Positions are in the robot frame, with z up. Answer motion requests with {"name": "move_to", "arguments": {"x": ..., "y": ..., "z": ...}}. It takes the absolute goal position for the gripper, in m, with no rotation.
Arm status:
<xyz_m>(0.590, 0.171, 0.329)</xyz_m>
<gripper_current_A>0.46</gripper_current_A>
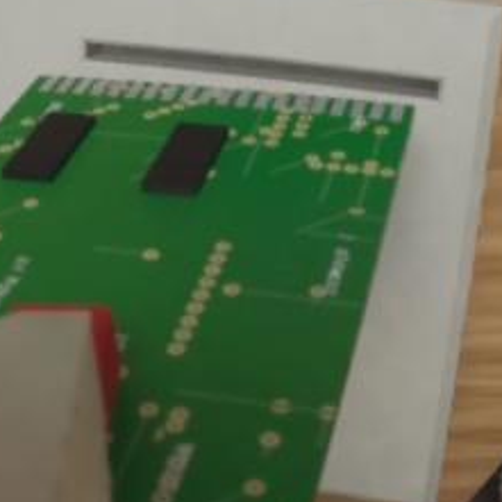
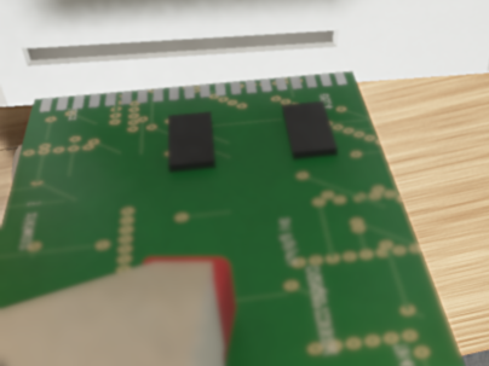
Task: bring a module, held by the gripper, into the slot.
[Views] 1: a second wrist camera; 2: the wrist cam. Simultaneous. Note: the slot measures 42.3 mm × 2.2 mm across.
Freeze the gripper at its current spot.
{"name": "move_to", "arguments": {"x": 0.590, "y": 0.171, "z": 0.329}}
